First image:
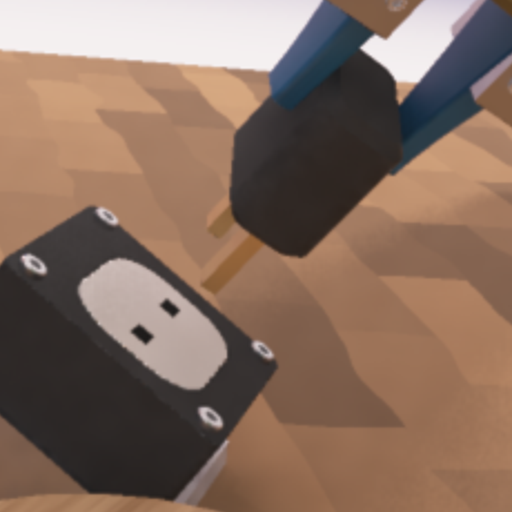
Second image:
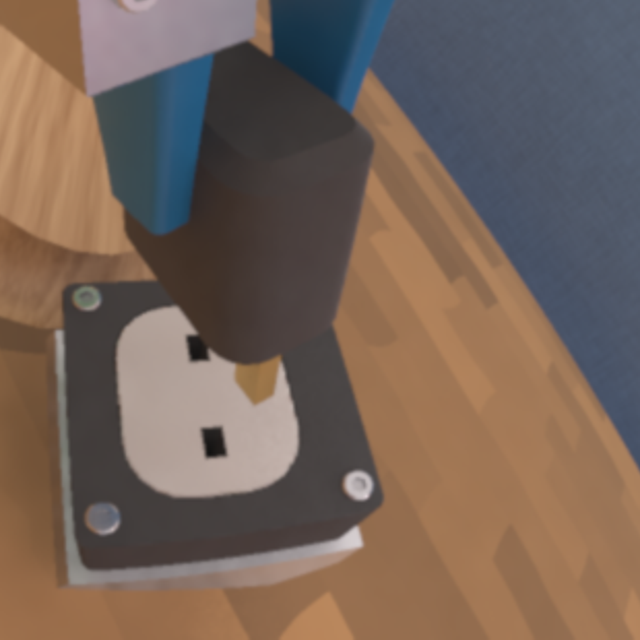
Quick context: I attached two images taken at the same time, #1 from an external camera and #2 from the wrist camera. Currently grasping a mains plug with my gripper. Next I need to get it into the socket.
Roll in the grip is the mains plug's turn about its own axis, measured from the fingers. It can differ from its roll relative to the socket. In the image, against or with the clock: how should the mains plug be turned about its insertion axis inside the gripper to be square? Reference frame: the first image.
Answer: against the clock

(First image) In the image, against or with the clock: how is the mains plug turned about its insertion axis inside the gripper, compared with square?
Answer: with the clock

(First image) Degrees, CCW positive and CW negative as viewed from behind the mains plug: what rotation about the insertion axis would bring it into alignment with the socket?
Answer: -21°

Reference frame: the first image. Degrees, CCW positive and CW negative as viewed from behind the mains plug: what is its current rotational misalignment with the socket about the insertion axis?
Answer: 21°

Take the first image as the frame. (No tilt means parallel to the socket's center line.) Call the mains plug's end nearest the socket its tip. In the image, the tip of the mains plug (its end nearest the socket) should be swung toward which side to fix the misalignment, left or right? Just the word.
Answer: right

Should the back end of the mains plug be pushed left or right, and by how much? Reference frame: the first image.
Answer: Left, 4°

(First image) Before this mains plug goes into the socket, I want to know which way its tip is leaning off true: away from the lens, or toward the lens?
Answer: Away from the lens

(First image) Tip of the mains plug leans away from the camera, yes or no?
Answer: Yes

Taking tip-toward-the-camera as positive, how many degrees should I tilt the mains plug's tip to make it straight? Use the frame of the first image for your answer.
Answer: 8 degrees
